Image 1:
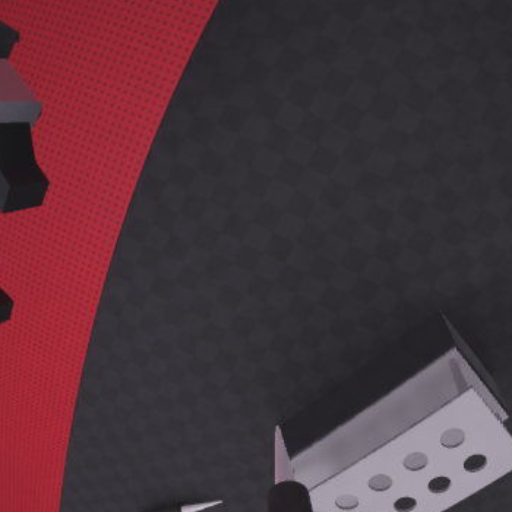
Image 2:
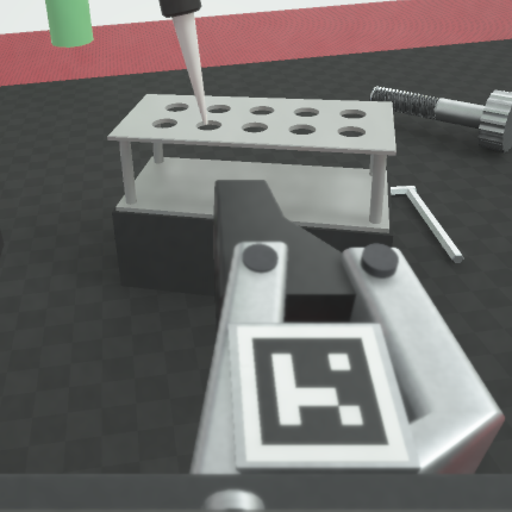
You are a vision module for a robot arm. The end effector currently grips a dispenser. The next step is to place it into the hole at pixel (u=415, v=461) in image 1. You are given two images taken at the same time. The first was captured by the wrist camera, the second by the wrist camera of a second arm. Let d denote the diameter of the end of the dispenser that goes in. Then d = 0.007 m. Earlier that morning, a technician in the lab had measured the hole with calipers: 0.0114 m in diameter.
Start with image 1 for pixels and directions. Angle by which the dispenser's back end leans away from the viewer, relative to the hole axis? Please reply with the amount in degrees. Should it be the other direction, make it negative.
-2
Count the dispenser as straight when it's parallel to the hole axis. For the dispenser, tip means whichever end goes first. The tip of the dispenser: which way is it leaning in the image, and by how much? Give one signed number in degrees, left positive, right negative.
12°
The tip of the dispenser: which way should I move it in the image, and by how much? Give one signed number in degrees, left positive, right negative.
-12°
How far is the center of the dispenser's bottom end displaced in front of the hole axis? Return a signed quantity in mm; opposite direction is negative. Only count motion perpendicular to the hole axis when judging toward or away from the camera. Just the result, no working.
43.0
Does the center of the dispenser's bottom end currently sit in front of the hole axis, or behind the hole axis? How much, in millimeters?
43.0 mm in front
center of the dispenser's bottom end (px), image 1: (277, 427)
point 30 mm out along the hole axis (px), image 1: (424, 510)
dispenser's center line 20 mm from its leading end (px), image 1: (282, 462)
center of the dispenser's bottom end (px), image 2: (205, 124)
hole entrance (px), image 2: (208, 125)
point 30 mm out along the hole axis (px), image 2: (205, 58)
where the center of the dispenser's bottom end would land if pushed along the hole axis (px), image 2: (209, 202)
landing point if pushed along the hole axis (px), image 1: (286, 384)
